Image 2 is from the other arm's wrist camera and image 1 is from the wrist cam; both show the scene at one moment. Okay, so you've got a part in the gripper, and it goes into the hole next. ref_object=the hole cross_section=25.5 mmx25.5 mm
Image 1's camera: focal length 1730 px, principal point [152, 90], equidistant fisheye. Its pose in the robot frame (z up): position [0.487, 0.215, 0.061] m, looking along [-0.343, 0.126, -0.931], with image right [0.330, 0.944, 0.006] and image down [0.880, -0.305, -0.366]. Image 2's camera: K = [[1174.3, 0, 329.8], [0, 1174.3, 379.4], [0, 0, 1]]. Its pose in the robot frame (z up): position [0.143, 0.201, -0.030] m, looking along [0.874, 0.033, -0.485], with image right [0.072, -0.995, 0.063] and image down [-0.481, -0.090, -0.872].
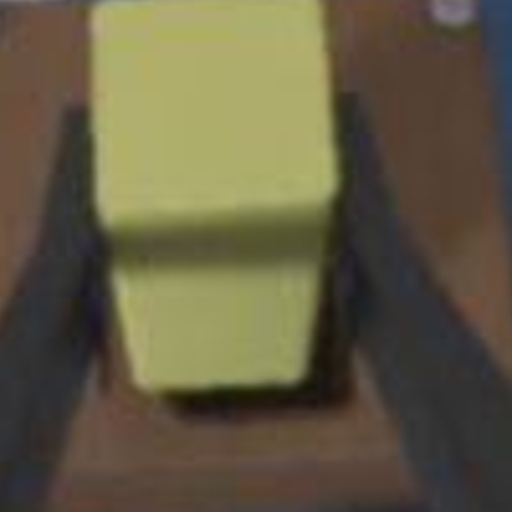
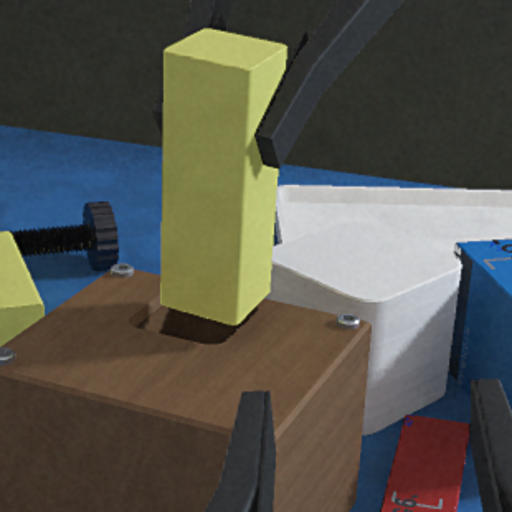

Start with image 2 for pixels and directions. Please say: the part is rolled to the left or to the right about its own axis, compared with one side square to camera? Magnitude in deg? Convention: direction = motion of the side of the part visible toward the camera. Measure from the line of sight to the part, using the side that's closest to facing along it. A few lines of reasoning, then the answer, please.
Across its bottom, its midline runs from [178, 287] to [254, 308]
Square to the camera, that would run from [173, 295] to [258, 299]
So it's rolled about 25° to the left
So: 25° left
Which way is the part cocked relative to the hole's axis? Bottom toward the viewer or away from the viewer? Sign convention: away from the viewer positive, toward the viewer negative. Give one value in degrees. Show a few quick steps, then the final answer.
If it were straight, the part would be seen about 65° from end-on
It's seen about 61° from end-on
Its top leans 65 - 61 = 4° toward the viewer, so its bottom points away from the viewer
So: 4
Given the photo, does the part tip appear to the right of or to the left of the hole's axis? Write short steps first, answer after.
Bottom at [215, 297], hole at [194, 314]
Gap along the axis ≈ 7.3 mm
Pushed straight in, it lands at [215, 321]
Its miss has a component of 21.1 px to the right
Scale that way ≈ 3.59 px/mm
Offset = 21.1 / 3.59 = 5.9 mm
So: right
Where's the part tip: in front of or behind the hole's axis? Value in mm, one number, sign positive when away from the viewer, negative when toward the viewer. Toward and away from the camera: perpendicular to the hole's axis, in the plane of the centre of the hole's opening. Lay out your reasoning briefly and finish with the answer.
Image 2: bottom at [215, 297], hole at [194, 314]
Image 1: bottom at [217, 302], hole at [265, 320]
Let g be the gap along the axis, d the offset away from image 2's camera, and s the offset to the right in image 2
s ≈ 5.9 mm
In image 2 it looks 4.8 mm out along the axis: 0.9 g + 0.44 d = 4.8
In image 1 it looks 0.5 mm out along the axis: 0.25 g - 0.68 d - 0.69 s = 0.5
Solving: g = 7.3 mm, d = -4.0 mm
So: -4.0
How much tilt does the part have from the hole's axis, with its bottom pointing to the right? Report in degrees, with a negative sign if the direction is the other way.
-1
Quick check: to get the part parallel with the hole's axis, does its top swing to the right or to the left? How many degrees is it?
1° left
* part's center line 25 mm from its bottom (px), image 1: [216, 243]
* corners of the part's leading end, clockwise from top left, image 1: [129, 226], [297, 218], [308, 380], [135, 389]
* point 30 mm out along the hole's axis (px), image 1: [282, 262]
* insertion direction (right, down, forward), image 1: [-0.01, 0.37, 0.93]
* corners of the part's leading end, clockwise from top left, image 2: [157, 305], [197, 270], [271, 290], [236, 327]
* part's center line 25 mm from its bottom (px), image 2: [219, 215]
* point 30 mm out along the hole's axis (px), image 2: [195, 214]
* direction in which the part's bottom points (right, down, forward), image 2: [-0.09, 0.84, 0.54]
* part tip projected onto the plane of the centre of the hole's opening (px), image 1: [215, 315]
